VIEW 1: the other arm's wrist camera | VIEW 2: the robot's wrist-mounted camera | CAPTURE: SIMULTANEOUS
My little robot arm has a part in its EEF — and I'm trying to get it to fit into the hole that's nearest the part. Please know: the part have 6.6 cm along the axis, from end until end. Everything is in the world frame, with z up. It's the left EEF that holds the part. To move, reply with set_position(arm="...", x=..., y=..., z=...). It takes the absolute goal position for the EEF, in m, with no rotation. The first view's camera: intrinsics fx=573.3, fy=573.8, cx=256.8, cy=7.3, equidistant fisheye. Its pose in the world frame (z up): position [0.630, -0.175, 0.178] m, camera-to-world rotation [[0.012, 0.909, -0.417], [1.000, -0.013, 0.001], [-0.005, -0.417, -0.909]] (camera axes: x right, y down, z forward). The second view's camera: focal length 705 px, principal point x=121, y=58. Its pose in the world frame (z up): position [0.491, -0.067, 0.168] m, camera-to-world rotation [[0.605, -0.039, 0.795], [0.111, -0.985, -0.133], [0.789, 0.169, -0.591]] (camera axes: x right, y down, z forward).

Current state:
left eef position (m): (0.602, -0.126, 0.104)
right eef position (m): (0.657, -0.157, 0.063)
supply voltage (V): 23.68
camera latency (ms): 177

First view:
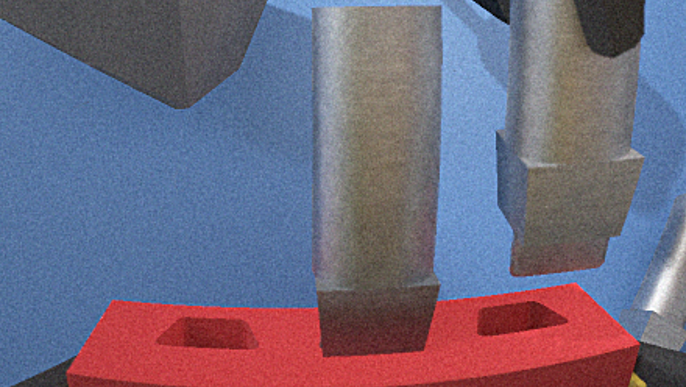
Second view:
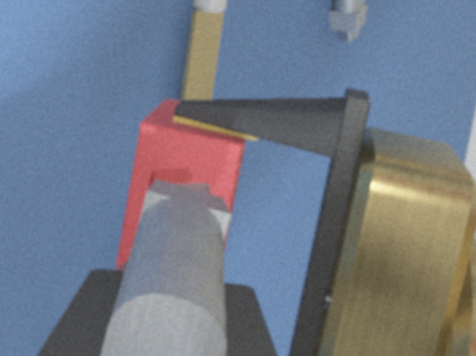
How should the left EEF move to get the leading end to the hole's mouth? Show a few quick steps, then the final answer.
Now at (0.602, -0.126, 0.104)
Move by (0.011, -0.002, -0.011)
x: 0.602 + 0.011 = 0.613
y: -0.126 - 0.002 = -0.128
z: 0.104 - 0.011 = 0.093
Answer: set_position(arm="left", x=0.613, y=-0.128, z=0.093)

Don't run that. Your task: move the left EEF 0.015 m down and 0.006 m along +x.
set_position(arm="left", x=0.608, y=-0.126, z=0.089)
